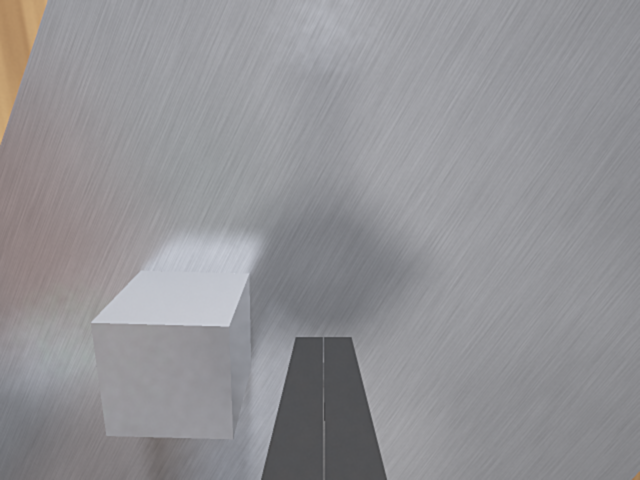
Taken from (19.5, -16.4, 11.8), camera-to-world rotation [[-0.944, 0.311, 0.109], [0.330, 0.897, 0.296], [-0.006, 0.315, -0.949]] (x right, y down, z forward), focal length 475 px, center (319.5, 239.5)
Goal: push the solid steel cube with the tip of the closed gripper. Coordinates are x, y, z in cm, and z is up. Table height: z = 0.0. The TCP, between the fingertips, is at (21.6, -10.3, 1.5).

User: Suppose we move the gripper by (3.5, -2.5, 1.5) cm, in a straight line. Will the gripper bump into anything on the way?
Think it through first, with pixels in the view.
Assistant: Path of the gripper's tip: (323, 353) to (128, 340)
Height above the table: 1.5 cm to 3.0 cm
After 1.5 cm, a finger hits the solid steel cube at (228, 354).
Answer: Yes

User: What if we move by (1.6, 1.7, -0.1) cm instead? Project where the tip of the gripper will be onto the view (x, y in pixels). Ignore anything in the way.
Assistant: (287, 422)
